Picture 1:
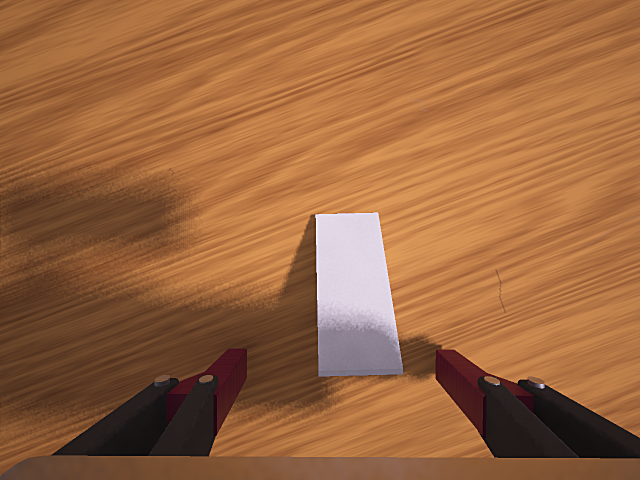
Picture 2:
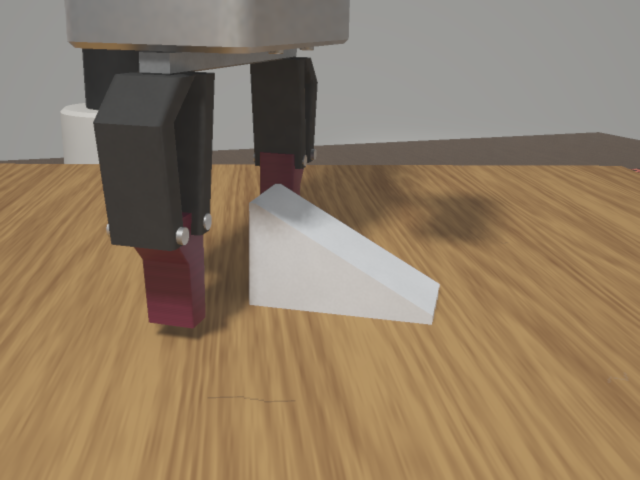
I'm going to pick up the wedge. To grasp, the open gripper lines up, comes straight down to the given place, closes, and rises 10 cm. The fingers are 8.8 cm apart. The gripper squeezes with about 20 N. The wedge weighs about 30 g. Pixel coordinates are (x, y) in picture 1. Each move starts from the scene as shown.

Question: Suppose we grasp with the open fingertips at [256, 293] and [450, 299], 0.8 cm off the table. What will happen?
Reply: It's held firmly, and lifts cleanly.

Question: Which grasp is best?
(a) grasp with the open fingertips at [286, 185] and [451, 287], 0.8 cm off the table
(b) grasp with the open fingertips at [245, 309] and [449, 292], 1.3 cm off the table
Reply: (b)

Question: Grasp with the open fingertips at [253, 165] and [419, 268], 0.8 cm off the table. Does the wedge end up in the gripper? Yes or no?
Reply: No

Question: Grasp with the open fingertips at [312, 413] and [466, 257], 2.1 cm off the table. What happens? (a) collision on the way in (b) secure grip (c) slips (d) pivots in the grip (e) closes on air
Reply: c

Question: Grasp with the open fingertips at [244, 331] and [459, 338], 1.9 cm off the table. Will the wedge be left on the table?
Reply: No

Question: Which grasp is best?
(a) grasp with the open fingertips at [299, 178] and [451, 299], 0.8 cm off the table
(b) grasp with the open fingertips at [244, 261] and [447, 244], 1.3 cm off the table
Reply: (b)
